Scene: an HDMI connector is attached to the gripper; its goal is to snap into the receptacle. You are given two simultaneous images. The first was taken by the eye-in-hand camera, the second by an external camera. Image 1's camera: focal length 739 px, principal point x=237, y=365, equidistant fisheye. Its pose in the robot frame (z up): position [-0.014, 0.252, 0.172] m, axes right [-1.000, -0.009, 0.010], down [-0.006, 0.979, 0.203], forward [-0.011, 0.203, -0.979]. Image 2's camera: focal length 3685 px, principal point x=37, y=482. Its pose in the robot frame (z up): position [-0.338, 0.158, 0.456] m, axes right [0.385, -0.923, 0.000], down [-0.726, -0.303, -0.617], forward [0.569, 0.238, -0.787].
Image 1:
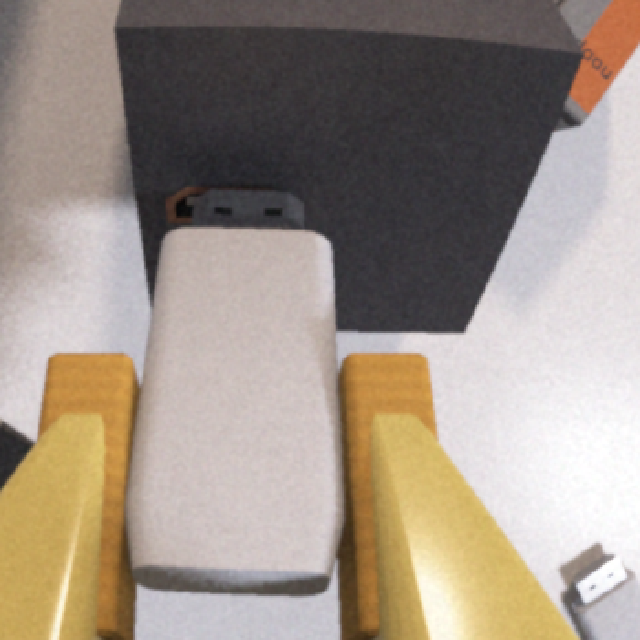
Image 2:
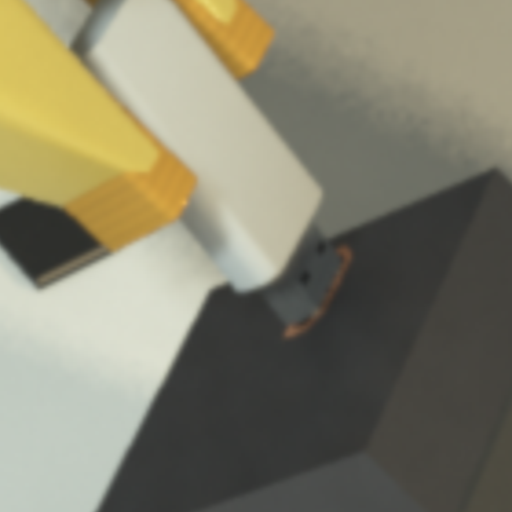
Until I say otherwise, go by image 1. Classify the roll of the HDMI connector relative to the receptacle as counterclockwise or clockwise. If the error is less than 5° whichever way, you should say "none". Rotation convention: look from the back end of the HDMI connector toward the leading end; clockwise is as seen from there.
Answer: none
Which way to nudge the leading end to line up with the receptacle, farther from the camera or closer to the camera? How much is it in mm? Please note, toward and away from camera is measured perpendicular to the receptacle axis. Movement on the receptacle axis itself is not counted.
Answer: 2.5 mm farther
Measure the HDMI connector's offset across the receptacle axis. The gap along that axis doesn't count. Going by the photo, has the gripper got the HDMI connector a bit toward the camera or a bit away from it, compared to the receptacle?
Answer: A bit toward the camera, 2.5 mm.
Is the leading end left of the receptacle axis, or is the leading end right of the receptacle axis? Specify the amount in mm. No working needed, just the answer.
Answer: 2.7 mm right
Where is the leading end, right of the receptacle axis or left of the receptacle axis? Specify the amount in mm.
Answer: 2.7 mm right
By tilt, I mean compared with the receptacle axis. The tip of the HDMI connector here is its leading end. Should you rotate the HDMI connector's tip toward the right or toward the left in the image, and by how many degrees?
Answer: Toward the left, 2.3°
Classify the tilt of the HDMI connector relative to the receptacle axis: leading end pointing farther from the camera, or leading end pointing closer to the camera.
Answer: farther
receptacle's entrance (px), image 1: x=227, y=205
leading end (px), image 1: x=248, y=202
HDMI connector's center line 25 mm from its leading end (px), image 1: x=241, y=356
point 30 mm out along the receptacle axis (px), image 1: x=226, y=404
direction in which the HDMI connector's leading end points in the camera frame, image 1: [0.04, -0.81, 0.59]
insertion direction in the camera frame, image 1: [0.00, -0.85, 0.52]
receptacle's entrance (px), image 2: x=321, y=289
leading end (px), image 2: x=318, y=289
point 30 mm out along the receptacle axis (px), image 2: x=178, y=142
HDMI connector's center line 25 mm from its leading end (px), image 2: x=212, y=156
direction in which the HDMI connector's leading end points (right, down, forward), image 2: [0.60, 0.69, 0.40]
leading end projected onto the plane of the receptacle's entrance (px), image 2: x=327, y=298
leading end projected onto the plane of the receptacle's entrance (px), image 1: x=248, y=192
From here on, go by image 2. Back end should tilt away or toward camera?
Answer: away
